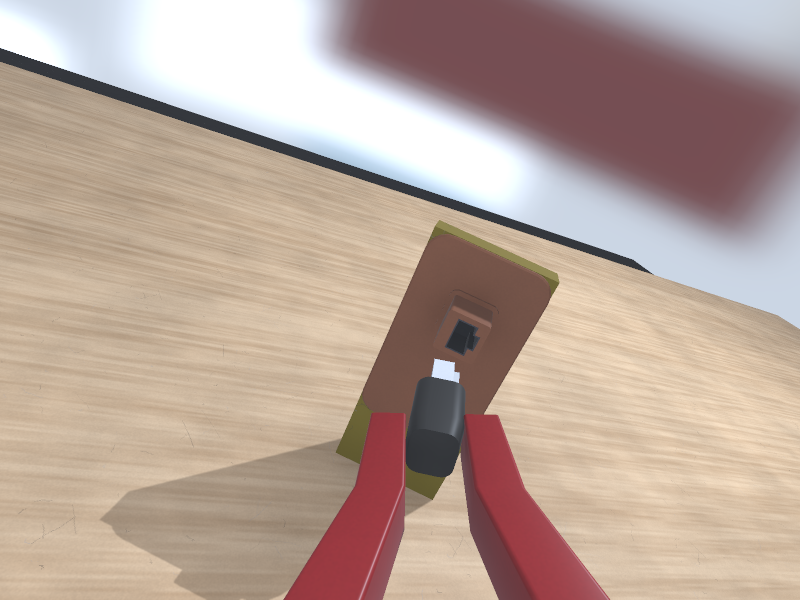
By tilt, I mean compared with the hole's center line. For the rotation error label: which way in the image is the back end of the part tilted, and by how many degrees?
Right, 5°
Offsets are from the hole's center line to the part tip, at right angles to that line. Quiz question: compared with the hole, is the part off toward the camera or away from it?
Away from it
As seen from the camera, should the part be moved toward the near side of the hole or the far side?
near
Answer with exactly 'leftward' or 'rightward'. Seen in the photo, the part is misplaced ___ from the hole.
leftward
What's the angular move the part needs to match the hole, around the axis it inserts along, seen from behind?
13 degrees clockwise
